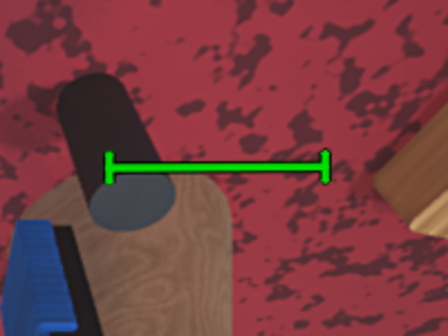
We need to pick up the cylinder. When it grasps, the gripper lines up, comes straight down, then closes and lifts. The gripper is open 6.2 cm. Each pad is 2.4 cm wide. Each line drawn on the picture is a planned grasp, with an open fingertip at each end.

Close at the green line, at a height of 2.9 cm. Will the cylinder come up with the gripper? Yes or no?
No
